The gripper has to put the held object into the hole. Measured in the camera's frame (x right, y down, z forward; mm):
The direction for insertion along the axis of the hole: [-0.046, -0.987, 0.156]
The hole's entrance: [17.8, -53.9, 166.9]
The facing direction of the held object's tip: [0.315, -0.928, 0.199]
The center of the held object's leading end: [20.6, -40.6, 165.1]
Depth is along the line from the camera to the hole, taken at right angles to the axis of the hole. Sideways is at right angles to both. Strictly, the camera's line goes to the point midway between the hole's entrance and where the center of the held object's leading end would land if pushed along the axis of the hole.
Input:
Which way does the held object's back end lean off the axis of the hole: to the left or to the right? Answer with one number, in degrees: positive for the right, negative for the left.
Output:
-20.3
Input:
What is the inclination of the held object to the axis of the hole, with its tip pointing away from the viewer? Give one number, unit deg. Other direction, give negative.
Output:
+6.2
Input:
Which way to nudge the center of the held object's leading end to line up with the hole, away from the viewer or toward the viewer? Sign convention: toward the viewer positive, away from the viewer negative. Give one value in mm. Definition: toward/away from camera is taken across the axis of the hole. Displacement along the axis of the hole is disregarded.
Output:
+0.5
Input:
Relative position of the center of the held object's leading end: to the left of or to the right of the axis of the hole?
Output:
Right
